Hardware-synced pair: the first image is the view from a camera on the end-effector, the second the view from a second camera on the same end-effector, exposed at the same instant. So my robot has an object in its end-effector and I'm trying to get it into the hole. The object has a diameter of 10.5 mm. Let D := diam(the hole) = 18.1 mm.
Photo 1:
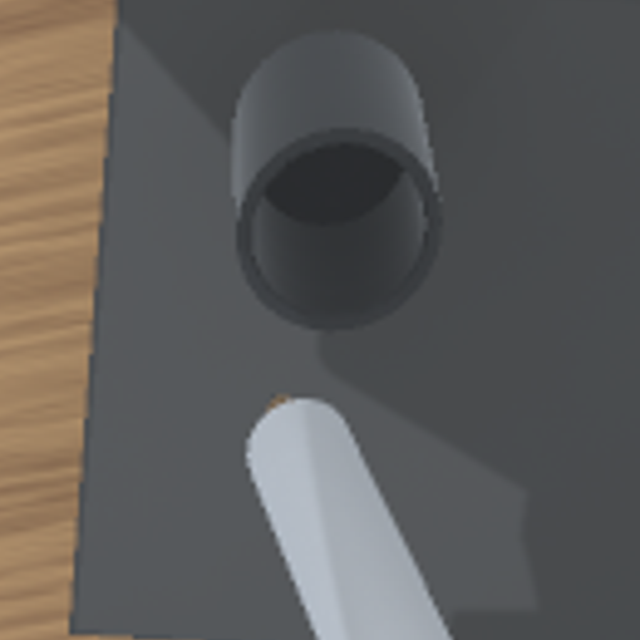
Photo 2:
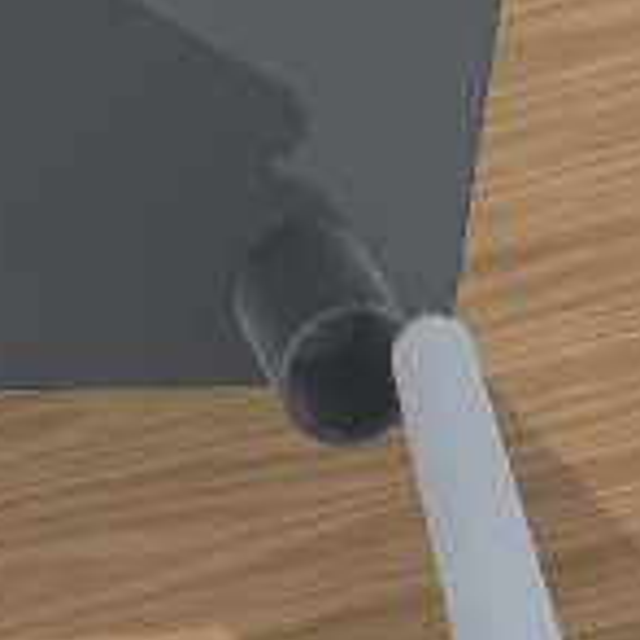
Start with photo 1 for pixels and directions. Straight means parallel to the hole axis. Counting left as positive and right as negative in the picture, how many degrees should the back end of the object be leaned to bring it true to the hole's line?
8°

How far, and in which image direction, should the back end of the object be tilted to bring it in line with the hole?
8° to the left

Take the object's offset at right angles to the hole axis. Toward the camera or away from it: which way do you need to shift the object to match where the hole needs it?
Toward

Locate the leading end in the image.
(276, 398)

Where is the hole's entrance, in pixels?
(338, 232)

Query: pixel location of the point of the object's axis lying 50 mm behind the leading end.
(367, 603)

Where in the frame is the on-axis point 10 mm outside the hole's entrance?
(342, 265)

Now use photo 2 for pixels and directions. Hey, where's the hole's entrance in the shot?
(351, 376)

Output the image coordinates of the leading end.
(420, 312)

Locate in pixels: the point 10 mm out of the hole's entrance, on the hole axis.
(367, 404)

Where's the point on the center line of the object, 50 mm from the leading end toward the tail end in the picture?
(465, 484)

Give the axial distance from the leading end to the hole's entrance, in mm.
11.8 mm

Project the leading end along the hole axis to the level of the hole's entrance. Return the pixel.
(399, 280)

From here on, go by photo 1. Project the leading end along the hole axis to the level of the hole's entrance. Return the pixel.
(274, 355)

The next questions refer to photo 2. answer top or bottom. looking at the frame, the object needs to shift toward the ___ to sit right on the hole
bottom

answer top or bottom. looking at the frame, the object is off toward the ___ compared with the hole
top
